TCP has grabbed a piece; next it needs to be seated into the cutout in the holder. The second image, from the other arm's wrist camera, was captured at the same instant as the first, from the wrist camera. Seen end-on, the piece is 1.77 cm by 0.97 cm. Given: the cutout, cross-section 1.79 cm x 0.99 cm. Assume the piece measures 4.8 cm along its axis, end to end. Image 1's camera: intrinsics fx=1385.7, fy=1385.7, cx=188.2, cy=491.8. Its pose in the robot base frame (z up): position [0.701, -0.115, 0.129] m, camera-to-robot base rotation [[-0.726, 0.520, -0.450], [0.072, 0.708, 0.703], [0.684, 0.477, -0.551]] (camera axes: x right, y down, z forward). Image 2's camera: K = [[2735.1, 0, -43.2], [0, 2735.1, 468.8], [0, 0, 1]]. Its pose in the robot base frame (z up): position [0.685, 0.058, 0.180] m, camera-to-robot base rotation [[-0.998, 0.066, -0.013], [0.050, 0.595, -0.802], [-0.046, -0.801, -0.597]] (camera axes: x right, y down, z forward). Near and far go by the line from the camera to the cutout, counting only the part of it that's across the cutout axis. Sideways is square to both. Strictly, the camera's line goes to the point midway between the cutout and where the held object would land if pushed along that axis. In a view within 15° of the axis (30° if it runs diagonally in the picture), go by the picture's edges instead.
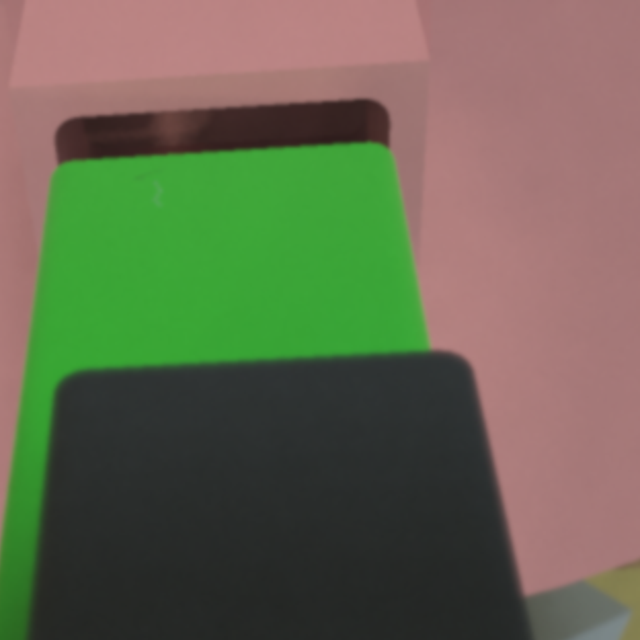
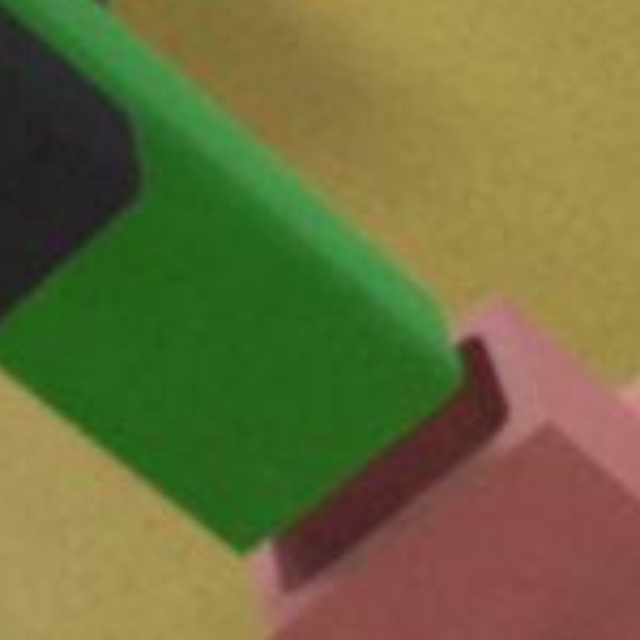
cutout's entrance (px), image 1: (224, 189)
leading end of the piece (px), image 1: (225, 233)
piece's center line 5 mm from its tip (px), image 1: (226, 289)
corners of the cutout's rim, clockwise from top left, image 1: (50, 118), (391, 96), (386, 254), (74, 272)
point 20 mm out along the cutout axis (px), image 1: (231, 434)
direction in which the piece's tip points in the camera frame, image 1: [0.00, -0.70, 0.71]
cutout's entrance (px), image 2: (382, 463)
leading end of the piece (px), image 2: (335, 426)
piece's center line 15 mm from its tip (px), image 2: (163, 283)
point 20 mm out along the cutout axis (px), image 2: (153, 275)
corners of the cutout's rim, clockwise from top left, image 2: (261, 502), (479, 325), (515, 421), (284, 602)
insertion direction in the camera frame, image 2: [0.72, 0.54, 0.44]
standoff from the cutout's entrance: 4.2 mm
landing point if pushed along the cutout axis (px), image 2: (381, 464)
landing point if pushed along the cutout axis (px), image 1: (224, 189)
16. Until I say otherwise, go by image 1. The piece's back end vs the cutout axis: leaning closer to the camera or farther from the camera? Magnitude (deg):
0 degrees
